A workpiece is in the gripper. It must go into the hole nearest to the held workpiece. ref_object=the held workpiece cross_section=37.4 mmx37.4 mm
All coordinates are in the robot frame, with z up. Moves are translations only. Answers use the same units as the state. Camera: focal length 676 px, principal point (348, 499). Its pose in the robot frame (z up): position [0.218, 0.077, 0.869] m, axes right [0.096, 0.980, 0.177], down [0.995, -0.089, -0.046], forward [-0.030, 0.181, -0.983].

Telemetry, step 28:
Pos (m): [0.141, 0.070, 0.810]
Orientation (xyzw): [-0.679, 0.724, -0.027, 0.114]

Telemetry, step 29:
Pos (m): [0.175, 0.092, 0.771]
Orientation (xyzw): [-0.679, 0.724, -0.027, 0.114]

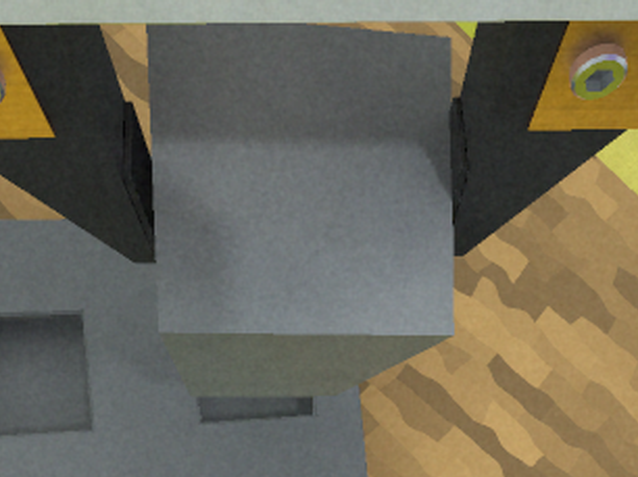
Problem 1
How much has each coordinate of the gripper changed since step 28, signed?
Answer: [0.034, 0.022, -0.039]
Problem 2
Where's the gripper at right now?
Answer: [0.175, 0.092, 0.771]
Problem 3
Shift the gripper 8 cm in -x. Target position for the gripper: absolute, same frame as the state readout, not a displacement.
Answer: [0.095, 0.092, 0.771]
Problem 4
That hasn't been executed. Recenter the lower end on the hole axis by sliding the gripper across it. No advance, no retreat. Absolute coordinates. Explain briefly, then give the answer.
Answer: Now at [0.175, 0.092, 0.771]
Move by [-0.003, 0.000, 0.000]
x: 0.175 - 0.003 = 0.172
y: 0.092 + 0.000 = 0.092
z: 0.771 + 0.000 = 0.771
=> [0.172, 0.092, 0.771]
